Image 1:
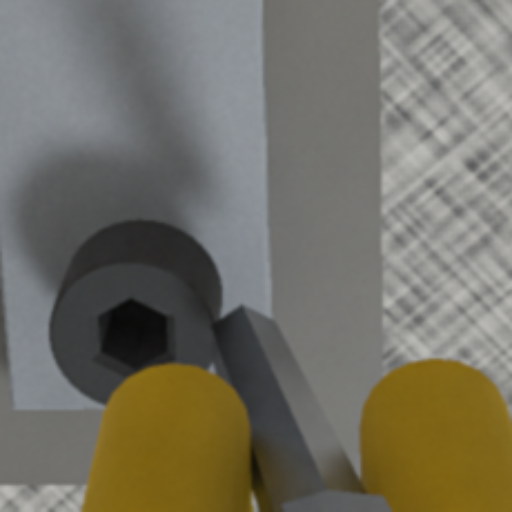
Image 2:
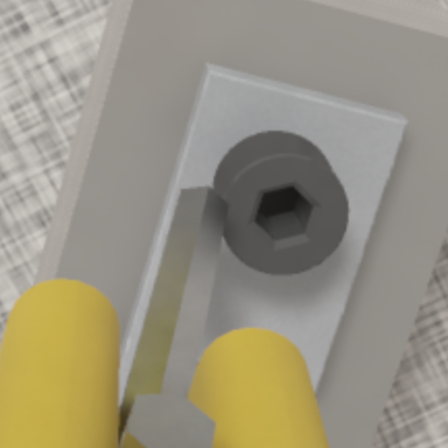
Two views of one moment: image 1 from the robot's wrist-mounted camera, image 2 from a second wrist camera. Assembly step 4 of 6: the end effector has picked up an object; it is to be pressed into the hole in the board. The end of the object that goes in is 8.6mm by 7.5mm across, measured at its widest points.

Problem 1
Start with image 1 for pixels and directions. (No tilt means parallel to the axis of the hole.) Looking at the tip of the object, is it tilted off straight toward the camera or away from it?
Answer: Away

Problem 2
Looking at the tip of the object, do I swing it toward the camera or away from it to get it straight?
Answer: Toward

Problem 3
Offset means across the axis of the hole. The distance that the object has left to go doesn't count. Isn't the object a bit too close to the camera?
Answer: Yes

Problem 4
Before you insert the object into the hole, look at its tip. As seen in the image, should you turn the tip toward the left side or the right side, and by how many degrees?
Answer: The right side, 6 degrees

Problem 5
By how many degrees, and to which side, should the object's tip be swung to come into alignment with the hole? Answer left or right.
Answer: 6 degrees, right

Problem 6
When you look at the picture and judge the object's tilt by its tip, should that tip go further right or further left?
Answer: The tip should go further right.

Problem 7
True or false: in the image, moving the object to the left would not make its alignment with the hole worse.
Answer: True
